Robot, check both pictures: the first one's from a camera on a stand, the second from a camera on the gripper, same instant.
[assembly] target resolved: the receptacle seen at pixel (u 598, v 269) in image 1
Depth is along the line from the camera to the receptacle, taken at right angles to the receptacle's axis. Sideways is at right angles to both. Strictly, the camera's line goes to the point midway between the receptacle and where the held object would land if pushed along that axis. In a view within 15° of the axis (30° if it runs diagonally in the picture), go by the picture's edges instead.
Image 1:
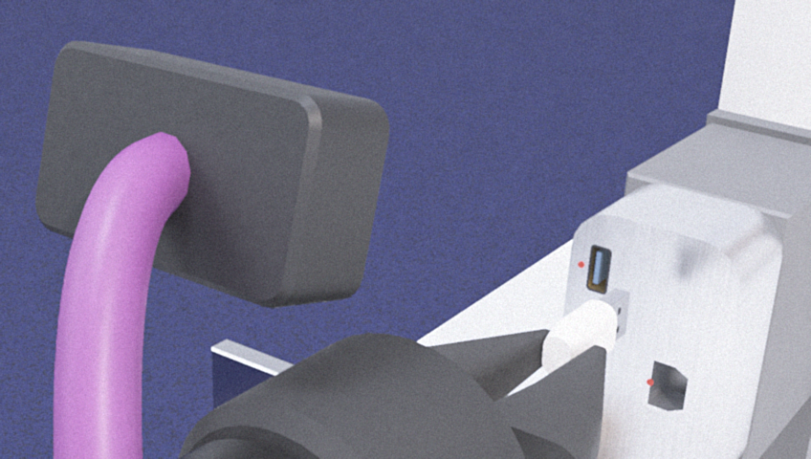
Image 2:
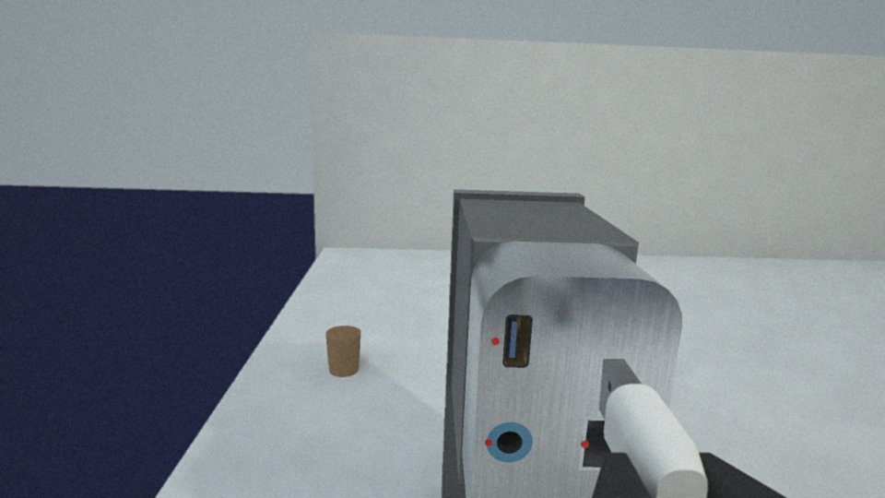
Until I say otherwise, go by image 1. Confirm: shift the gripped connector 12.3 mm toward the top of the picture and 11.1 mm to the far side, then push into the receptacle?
Not yet. Twist the gripped connector 2° clockwise, as seen from its tail end. Then make that move, and slide it straight in.

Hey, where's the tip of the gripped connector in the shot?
(620, 310)

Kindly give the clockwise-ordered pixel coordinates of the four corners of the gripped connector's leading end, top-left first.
(614, 287), (630, 291), (626, 333), (610, 329)

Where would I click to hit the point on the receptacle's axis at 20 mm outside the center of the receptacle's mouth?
(565, 292)

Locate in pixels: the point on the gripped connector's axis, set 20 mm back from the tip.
(584, 337)

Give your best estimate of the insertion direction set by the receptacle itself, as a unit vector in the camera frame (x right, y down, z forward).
[0.56, -0.28, 0.77]

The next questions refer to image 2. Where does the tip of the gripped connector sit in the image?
(611, 384)

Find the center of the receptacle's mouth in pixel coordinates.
(517, 341)

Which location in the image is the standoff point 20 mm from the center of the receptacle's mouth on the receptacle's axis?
(532, 382)

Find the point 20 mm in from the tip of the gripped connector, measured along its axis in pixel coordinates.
(646, 442)

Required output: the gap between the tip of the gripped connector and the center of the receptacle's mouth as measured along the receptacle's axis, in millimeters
20.8

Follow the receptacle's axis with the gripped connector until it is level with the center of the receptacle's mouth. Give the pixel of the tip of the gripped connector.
(584, 341)

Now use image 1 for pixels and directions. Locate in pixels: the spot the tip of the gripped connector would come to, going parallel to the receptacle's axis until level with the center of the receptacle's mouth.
(653, 285)
